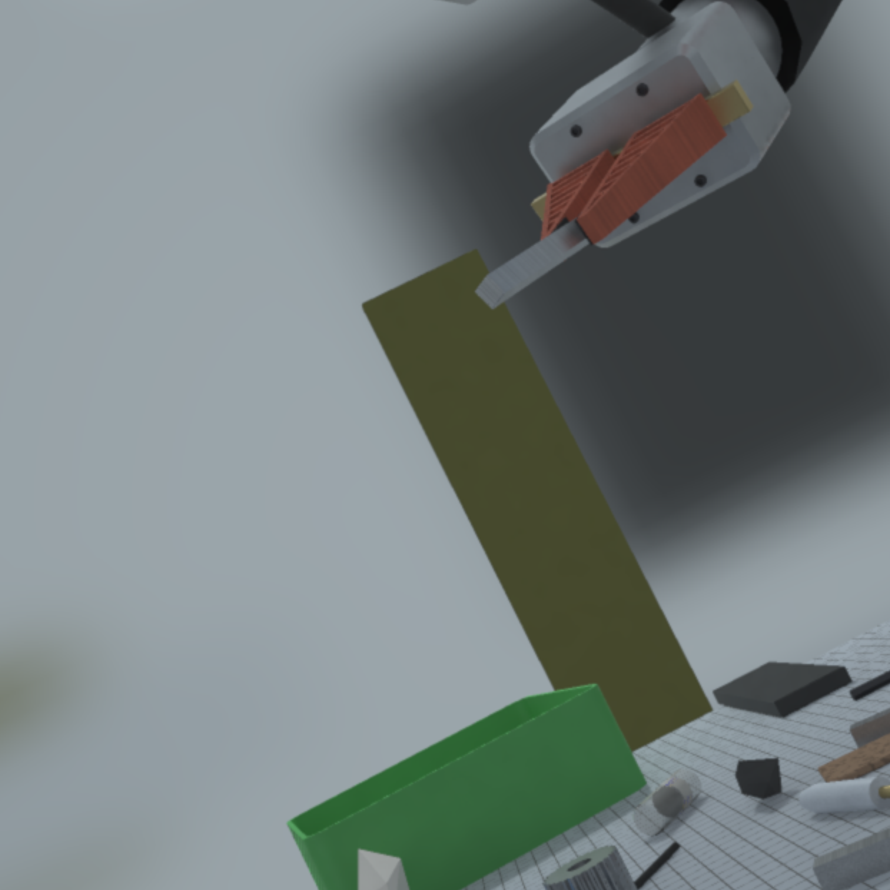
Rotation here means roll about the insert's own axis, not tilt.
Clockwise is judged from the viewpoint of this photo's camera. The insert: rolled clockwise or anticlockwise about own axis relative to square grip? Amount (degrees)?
anticlockwise, 19.2°
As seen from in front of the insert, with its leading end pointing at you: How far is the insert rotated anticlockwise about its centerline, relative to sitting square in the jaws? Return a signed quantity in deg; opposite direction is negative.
19.2
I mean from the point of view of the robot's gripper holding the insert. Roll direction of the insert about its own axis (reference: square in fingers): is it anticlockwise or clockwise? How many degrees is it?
clockwise, 19.2°
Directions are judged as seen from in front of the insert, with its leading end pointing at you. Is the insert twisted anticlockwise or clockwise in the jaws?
anticlockwise
